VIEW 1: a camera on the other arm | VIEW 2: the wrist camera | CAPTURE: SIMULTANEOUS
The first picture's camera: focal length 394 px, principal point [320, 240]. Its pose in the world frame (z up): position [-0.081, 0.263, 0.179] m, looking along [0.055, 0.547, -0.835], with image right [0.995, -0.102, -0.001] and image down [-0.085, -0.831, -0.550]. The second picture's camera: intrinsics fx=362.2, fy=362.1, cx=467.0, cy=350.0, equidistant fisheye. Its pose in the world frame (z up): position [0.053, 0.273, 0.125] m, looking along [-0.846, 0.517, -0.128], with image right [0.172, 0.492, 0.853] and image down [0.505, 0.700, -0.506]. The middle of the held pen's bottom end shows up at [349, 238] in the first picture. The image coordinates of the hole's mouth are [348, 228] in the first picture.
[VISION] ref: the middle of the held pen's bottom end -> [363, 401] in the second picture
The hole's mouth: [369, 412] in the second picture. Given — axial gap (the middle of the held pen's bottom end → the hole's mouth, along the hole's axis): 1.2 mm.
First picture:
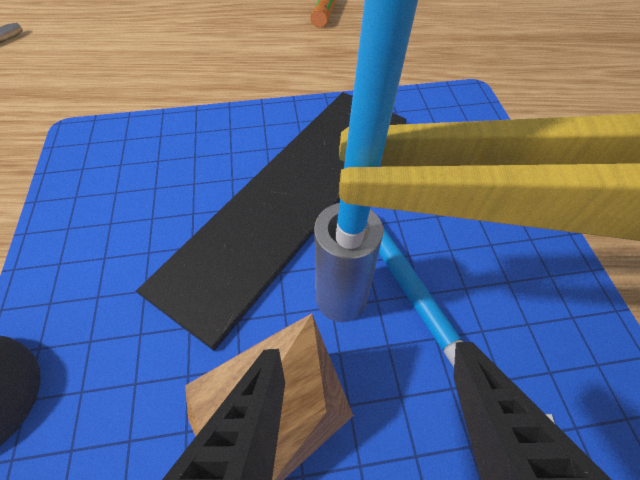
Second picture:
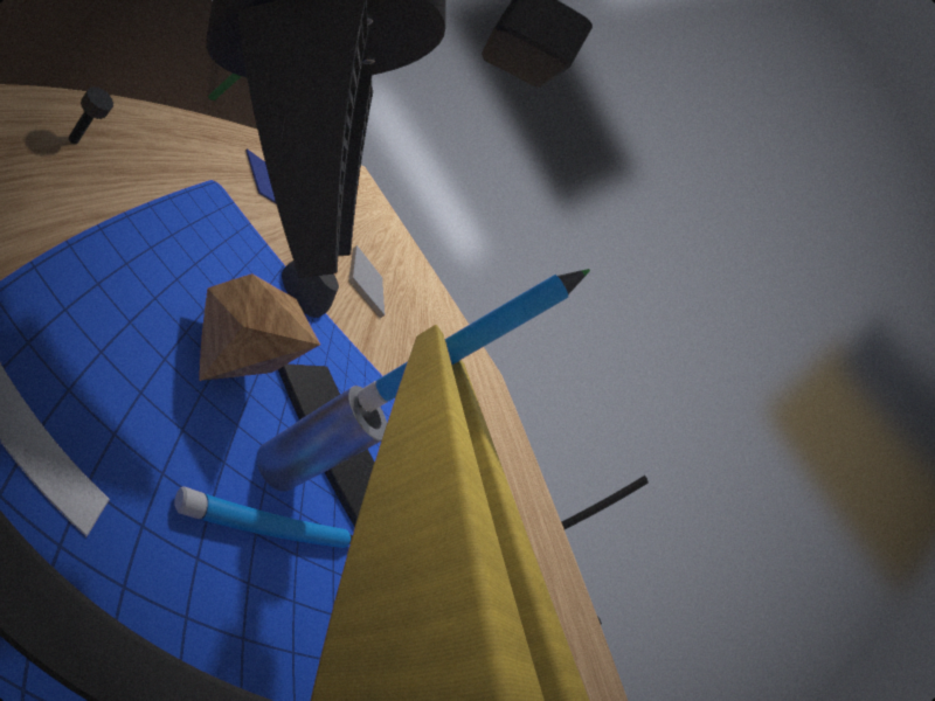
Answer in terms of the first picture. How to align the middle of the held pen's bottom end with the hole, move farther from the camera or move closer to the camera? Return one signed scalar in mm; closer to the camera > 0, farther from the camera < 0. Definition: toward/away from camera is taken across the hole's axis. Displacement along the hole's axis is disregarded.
-5.3
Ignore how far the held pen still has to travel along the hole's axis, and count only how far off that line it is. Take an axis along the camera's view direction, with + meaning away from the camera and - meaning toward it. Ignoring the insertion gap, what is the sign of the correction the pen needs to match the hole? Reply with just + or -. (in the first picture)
+
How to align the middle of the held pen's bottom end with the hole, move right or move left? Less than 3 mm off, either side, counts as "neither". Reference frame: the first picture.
neither
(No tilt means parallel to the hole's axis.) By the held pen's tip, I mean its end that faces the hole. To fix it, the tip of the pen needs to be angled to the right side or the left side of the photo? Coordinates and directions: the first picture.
It needs to be angled to the right side.
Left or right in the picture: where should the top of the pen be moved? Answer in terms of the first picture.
Left
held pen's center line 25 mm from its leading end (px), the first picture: [357, 193]
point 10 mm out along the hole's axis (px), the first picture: [350, 211]
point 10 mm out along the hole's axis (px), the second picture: [388, 401]
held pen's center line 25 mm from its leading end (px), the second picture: [414, 372]
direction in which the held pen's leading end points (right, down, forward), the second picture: [-0.85, 0.50, 0.16]
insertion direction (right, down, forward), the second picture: [-0.85, 0.51, 0.13]
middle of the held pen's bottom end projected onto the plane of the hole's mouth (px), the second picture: [361, 403]
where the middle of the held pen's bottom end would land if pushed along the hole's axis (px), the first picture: [349, 240]
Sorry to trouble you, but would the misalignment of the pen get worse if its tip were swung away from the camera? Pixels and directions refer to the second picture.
Yes
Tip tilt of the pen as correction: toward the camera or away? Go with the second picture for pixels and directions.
As correction, the tip should be tilted 2.0° toward the camera.
